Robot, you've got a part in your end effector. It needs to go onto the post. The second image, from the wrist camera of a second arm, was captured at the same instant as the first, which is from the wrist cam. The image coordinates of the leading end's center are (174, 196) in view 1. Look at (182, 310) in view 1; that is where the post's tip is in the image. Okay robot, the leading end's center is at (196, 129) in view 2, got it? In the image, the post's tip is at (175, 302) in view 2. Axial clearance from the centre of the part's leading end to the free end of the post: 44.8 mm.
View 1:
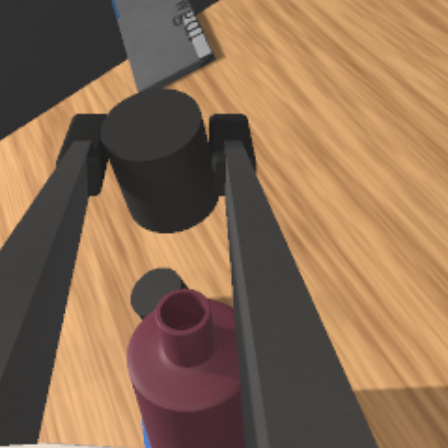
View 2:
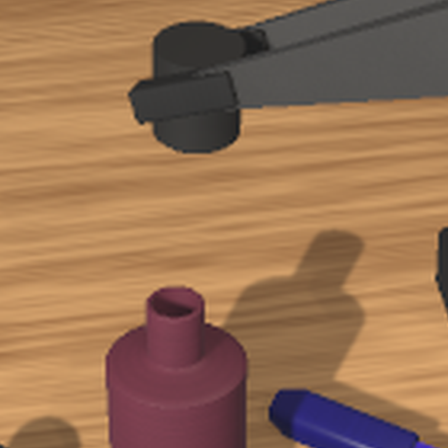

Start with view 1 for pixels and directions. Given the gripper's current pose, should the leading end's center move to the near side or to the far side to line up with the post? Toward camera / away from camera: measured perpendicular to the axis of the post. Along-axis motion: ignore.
Far side
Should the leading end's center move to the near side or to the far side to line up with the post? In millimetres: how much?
Far side, 5.0 mm
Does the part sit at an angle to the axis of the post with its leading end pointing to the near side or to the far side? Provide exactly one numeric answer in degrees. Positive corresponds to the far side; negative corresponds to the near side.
3
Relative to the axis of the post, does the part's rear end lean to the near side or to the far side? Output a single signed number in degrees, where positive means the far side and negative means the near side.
-3
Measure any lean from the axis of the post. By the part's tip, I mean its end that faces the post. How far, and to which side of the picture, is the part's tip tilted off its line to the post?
5° to the right
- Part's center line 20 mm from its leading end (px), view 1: (152, 128)
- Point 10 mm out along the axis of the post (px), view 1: (177, 285)
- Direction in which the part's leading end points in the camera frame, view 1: [0.19, 0.71, 0.68]
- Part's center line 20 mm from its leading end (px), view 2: (198, 49)
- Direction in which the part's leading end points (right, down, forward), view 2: [-0.04, 0.77, 0.63]
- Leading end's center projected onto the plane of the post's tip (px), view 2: (197, 296)
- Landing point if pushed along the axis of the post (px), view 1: (197, 325)
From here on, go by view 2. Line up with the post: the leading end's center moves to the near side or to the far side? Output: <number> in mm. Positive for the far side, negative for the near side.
-2.1
